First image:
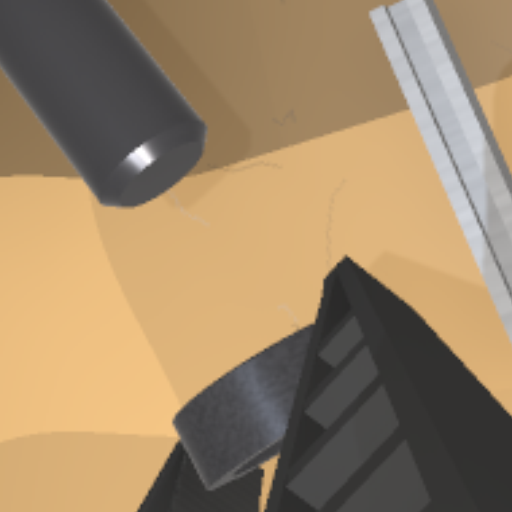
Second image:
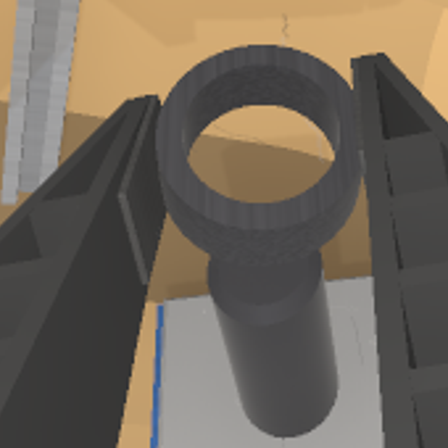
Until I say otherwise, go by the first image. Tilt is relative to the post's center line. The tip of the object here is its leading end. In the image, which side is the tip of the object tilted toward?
Right
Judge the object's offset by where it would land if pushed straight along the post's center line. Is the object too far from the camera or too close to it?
Too close to the camera, by 2.9 mm.
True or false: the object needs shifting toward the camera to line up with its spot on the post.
False
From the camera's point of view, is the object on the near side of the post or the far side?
The near side.
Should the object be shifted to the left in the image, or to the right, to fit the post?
It should be shifted to the right.
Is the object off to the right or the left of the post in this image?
The left
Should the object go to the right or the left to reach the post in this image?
The right
